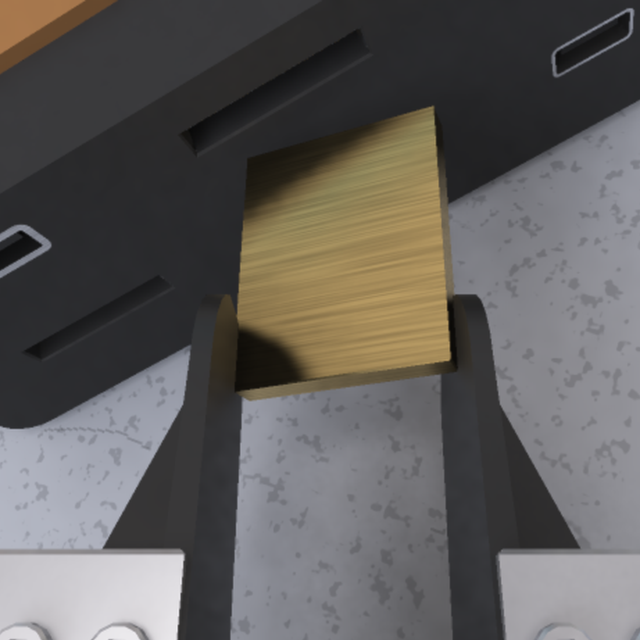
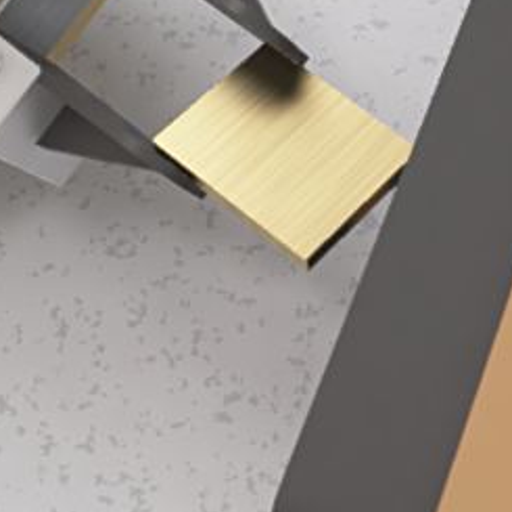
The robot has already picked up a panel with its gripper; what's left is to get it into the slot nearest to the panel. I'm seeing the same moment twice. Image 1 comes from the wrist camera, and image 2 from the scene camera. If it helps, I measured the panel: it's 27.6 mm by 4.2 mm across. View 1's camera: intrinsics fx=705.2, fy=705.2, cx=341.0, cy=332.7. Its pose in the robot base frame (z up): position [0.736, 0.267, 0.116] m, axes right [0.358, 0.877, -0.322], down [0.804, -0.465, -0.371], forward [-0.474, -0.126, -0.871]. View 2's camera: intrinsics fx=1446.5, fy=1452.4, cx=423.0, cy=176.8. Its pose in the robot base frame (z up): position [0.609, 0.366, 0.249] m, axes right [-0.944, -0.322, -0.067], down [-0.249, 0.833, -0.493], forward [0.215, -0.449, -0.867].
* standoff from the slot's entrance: 7.7 mm
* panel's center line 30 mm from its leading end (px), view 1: (341, 339)
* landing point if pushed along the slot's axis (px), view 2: (408, 222)
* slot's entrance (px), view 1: (276, 94)
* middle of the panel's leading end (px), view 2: (364, 210)
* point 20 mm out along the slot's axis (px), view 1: (326, 198)
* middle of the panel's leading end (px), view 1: (341, 141)
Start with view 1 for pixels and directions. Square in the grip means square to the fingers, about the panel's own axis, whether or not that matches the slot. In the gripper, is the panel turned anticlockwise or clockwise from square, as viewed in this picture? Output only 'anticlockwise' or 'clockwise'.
anticlockwise
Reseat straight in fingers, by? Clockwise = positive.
+23°
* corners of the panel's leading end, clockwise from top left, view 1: (247, 156), (433, 104), (442, 125), (261, 173)
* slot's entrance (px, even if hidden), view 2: (415, 179)
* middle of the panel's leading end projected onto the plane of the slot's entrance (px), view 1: (322, 105)
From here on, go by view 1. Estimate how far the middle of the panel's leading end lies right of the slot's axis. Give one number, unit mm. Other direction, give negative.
5.1
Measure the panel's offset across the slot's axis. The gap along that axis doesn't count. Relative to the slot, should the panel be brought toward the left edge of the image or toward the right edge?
It should be brought toward the left edge.
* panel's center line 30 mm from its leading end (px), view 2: (234, 112)
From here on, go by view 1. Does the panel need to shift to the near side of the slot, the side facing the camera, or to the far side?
near
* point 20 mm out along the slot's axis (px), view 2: (300, 148)
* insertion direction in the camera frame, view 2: [0.94, 0.25, -0.21]
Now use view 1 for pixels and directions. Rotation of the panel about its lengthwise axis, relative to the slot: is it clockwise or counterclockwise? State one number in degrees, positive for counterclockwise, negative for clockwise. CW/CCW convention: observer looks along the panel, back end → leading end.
4
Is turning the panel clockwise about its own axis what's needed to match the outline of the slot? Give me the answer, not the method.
yes
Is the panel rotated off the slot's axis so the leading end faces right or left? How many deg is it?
right, 22 deg
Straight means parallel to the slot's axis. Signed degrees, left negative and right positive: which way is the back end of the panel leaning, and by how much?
-22°
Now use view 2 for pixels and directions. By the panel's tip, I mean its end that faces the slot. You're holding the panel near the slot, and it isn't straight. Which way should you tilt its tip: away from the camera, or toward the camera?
away
